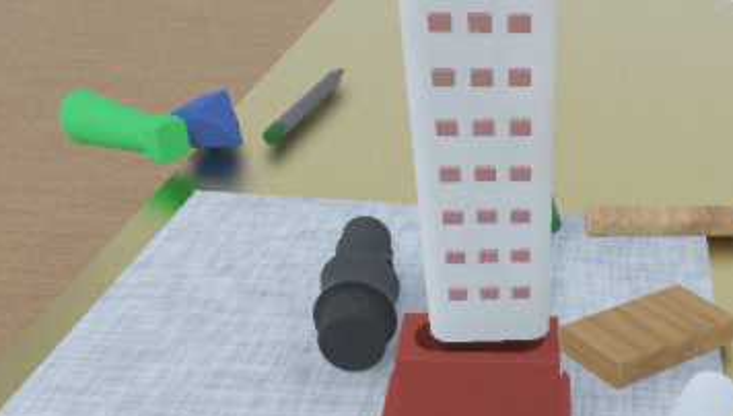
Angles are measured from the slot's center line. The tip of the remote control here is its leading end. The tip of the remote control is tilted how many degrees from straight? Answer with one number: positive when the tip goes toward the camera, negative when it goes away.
-11°
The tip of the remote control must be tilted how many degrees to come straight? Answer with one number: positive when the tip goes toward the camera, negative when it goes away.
+11°
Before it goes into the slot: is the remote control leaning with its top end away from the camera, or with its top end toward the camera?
toward
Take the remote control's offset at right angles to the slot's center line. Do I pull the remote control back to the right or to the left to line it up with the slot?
left
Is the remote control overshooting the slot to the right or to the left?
right
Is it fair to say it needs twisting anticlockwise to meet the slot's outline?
No
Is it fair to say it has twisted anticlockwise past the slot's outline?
Yes
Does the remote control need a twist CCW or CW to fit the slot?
It needs a 5° twist CW.
